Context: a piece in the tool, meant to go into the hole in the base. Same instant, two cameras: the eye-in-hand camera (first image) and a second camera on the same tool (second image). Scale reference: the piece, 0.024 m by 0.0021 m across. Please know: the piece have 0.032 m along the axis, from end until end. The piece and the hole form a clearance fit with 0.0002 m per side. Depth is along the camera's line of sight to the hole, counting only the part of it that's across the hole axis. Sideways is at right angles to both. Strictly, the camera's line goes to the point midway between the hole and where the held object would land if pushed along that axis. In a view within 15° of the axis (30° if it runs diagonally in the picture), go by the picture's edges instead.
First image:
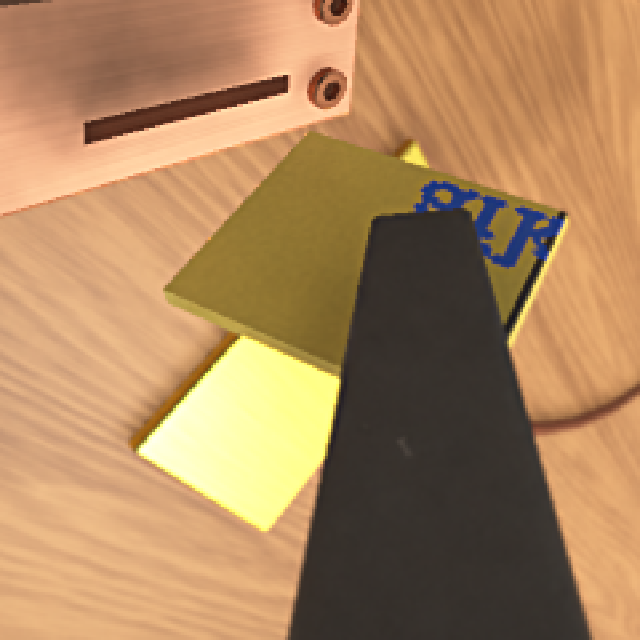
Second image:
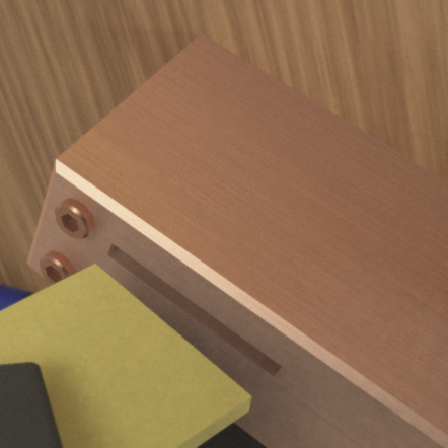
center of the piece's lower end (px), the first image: [244, 207]
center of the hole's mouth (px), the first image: [196, 106]
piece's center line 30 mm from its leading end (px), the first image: [504, 304]
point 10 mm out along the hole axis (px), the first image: [247, 140]
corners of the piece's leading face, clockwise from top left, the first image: [308, 129], [310, 143], [166, 302], [160, 288]
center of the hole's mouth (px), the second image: [190, 308]
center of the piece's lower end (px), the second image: [166, 329]
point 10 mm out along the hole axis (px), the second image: [146, 363]
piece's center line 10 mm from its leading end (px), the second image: [92, 373]
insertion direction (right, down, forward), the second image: [0.60, -0.52, 0.60]
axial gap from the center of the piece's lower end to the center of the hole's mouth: 10.1 mm
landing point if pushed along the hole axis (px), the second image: [212, 272]
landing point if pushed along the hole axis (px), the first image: [194, 169]

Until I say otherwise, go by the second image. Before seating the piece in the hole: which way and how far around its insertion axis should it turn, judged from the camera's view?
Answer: clockwise 19°

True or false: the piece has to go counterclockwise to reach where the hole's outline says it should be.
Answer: False.

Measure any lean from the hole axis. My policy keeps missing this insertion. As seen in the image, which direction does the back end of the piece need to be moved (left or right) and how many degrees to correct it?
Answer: Right, 18 degrees

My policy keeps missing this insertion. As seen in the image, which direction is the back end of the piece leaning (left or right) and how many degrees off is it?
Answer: Left, 18 degrees

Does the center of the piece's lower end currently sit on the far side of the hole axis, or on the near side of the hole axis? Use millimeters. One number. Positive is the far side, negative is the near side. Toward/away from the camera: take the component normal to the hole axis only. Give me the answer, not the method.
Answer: -7.8

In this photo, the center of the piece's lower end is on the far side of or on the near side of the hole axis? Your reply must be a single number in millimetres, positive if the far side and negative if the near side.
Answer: -7.8

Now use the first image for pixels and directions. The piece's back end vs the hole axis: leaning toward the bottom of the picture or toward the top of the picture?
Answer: up
